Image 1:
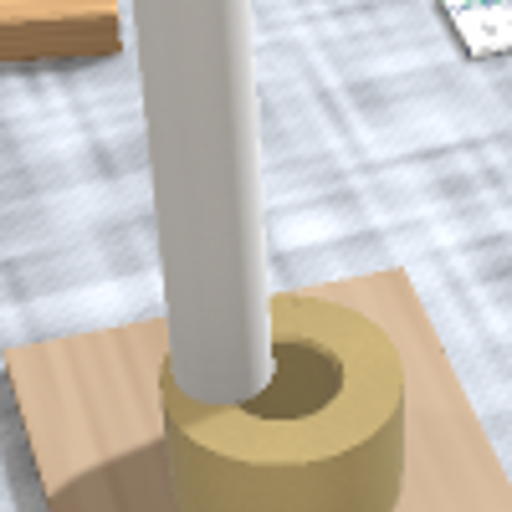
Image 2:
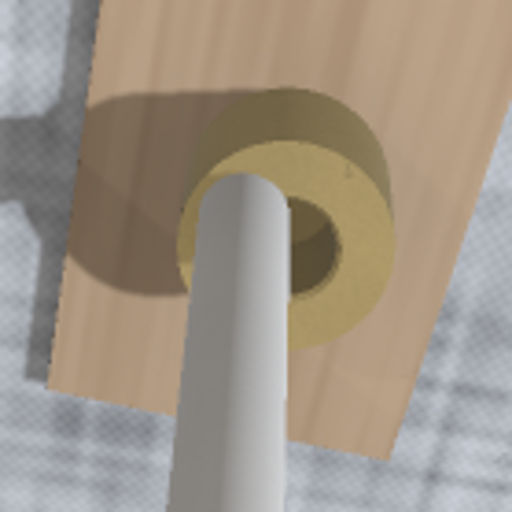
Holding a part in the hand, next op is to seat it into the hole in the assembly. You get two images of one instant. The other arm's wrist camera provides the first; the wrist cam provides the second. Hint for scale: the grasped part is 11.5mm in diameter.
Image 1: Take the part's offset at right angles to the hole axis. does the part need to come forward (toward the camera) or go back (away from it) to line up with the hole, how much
forward, 2 mm

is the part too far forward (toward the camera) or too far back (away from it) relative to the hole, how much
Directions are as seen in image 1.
too far back, 2 mm

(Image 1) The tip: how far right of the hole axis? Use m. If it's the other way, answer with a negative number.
-0.007

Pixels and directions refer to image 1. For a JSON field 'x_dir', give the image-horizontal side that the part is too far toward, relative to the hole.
left

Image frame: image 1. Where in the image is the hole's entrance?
(282, 376)

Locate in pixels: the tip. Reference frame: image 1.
(223, 369)

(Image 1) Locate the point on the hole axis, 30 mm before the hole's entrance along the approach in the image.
(270, 165)

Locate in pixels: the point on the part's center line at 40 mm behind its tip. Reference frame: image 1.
(198, 76)

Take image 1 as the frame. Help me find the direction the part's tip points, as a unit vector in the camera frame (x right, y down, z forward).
[-0.03, 0.62, 0.78]

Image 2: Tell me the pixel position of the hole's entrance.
(286, 251)

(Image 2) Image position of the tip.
(244, 218)

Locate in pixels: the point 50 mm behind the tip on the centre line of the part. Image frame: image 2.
(229, 441)

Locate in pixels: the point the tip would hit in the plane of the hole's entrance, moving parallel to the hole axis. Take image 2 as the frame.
(244, 217)

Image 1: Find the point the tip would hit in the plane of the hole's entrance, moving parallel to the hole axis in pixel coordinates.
(223, 370)
